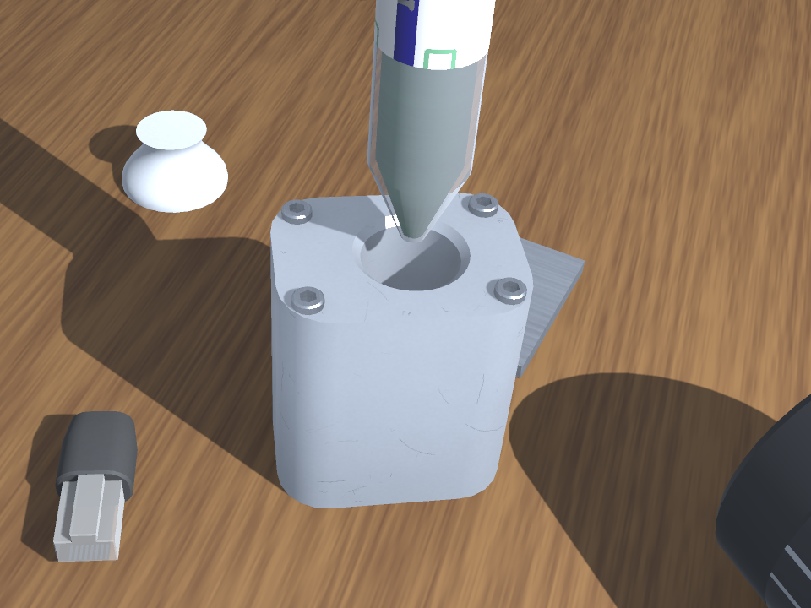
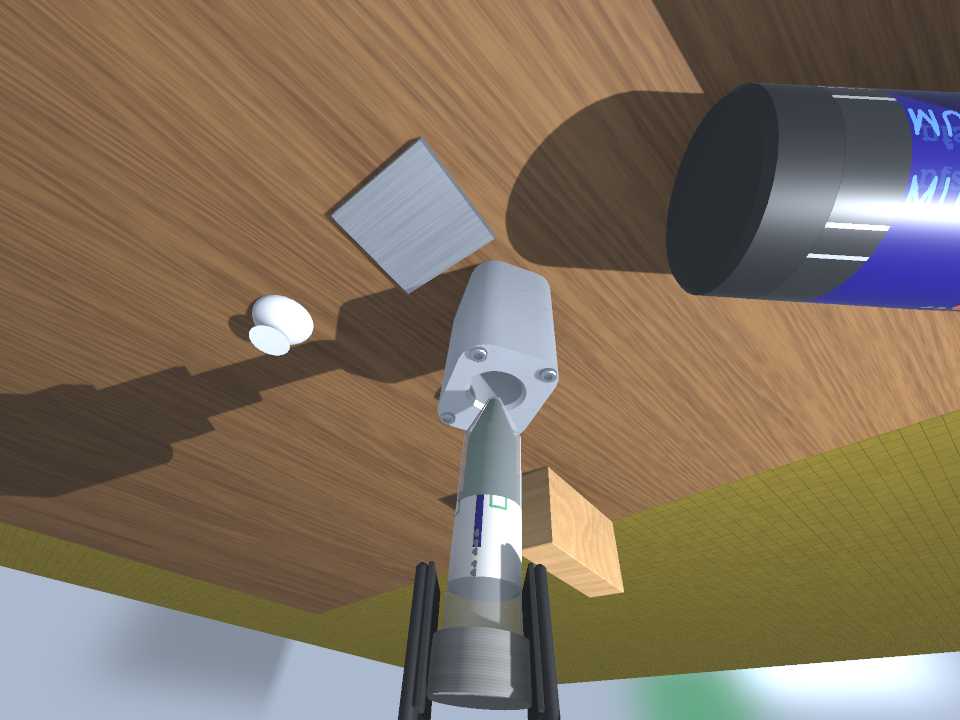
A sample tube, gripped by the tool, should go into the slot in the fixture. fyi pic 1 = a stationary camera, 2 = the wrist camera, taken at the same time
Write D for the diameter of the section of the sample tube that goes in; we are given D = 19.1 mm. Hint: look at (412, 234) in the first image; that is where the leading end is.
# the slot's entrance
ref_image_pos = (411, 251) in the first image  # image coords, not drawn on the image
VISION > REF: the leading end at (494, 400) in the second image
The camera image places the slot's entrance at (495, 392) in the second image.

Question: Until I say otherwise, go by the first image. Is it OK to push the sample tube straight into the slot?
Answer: Yes. It's lined up and straight, so push it straight in.
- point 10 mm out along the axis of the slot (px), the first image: (415, 210)
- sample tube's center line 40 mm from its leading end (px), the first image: (430, 50)
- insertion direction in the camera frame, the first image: [-0.07, 0.73, 0.68]
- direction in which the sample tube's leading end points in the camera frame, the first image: [-0.07, 0.73, 0.68]
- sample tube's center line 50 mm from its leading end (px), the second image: (487, 537)
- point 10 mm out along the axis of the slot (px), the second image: (494, 413)
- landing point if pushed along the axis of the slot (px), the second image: (495, 392)
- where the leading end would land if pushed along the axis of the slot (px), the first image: (411, 250)
